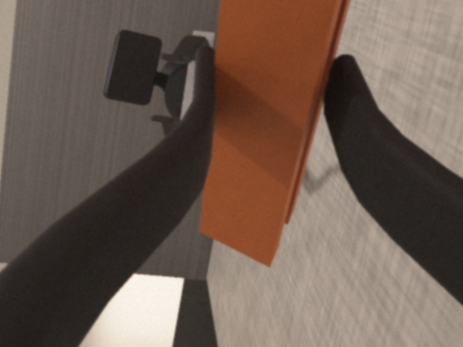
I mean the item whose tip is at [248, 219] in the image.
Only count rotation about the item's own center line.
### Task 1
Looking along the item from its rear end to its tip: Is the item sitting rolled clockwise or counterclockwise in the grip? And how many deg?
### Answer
25° clockwise

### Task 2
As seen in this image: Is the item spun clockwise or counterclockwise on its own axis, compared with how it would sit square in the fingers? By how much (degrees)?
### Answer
25° clockwise

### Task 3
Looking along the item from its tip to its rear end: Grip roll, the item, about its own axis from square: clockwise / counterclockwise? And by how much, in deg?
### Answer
25° counterclockwise
